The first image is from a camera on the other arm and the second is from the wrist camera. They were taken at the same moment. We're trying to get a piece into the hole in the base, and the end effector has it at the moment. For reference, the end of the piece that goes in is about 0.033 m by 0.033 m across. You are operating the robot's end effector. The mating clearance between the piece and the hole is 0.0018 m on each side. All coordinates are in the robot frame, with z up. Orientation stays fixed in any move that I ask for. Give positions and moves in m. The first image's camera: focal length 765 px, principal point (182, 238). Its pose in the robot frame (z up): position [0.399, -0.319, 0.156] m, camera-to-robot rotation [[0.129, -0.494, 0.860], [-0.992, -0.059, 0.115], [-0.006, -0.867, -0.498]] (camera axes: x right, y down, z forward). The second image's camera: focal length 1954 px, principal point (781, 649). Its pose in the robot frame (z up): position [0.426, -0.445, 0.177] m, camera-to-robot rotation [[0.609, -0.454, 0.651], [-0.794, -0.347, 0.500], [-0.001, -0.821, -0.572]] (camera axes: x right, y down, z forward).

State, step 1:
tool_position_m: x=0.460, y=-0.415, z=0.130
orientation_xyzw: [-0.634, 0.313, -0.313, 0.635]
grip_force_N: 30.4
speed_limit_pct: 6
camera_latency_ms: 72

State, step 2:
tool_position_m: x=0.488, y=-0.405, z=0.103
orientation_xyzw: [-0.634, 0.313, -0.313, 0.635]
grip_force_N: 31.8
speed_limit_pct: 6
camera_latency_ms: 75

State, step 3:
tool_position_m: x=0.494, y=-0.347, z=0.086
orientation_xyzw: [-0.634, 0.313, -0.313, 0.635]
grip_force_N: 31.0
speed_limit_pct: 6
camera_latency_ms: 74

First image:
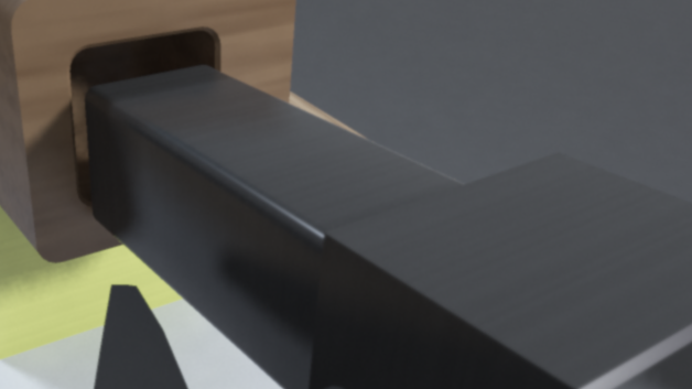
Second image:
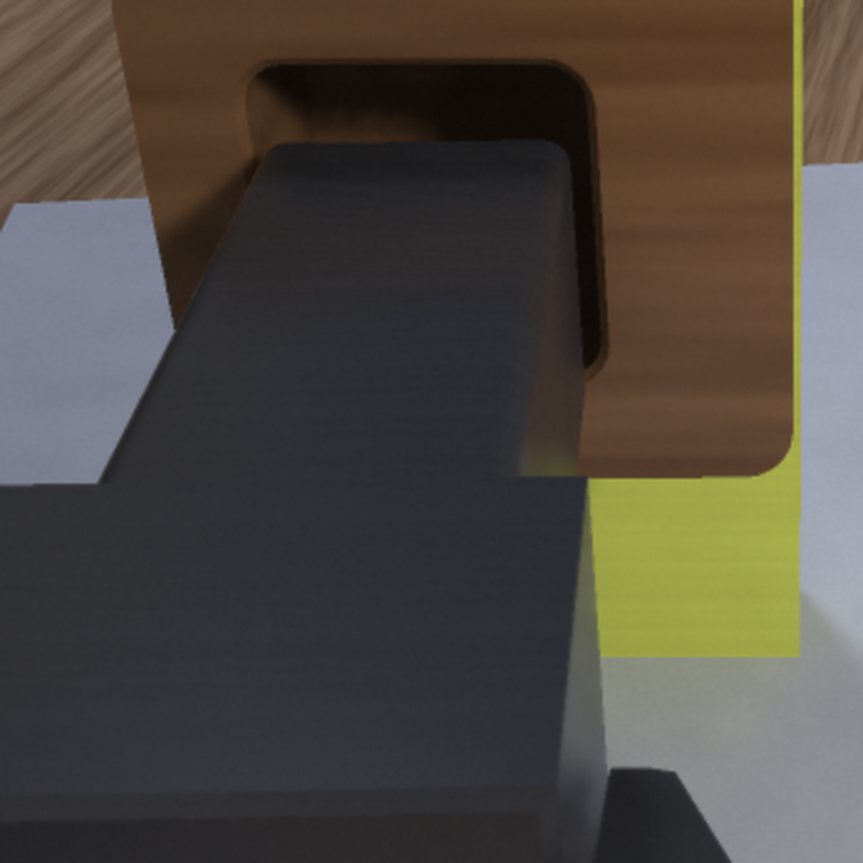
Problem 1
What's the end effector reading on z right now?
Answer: 0.086 m

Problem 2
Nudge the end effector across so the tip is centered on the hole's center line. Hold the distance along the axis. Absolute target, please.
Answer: x=0.494, y=-0.347, z=0.092

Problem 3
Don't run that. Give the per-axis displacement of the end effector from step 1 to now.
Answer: x=0.034, y=0.068, z=-0.044
